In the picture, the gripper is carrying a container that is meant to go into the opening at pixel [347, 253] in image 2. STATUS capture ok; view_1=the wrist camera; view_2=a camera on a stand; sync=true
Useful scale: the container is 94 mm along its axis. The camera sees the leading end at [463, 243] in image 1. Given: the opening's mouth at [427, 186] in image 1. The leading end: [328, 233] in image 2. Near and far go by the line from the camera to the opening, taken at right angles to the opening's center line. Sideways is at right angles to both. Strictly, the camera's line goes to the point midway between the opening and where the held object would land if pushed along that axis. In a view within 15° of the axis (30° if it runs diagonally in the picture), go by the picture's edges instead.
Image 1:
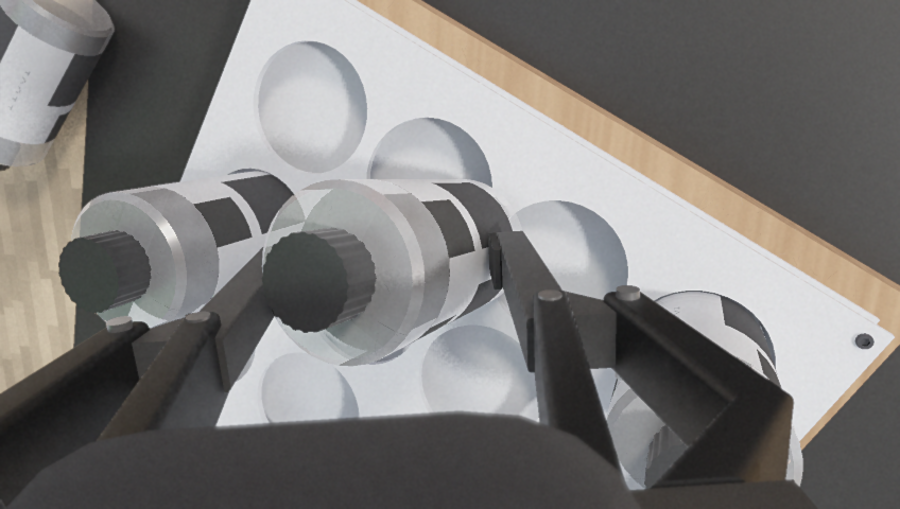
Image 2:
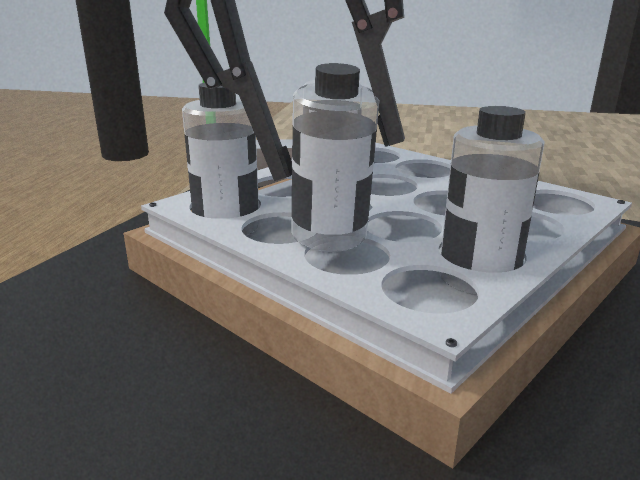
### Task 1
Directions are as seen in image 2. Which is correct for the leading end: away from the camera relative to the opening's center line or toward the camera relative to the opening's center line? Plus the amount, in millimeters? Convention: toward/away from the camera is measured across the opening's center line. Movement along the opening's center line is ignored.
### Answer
21 mm away
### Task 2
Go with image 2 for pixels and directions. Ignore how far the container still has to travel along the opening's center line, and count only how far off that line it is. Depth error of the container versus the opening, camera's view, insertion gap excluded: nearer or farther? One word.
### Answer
farther
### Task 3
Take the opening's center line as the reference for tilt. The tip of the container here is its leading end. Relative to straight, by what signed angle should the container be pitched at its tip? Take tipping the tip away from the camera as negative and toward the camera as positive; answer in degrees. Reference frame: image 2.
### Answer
+6°
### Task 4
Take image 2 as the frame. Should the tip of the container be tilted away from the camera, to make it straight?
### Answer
No
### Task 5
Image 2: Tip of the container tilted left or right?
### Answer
Left
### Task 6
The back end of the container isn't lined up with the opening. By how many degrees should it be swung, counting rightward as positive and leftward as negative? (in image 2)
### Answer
-2°
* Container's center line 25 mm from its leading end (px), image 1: [434, 250]
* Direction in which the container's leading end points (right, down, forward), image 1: [0.38, -0.10, 0.92]
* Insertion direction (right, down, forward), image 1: [0.33, -0.20, 0.92]
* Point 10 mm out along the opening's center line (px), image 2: [347, 237]
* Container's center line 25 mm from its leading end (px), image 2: [331, 194]
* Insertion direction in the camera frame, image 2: [0.00, 0.90, 0.43]
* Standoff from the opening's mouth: 2 mm
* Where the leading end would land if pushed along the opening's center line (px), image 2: [328, 237]
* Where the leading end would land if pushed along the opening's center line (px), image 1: [465, 242]
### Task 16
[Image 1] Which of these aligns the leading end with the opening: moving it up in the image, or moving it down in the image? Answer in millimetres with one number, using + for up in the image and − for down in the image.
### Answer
23
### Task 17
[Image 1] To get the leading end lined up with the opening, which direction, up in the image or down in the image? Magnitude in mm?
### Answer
23 mm up
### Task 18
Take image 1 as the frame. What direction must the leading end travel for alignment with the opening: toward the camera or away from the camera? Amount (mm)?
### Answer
5 mm away
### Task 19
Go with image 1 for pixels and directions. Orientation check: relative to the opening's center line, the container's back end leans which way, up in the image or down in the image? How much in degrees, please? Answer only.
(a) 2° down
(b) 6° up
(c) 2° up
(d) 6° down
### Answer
b
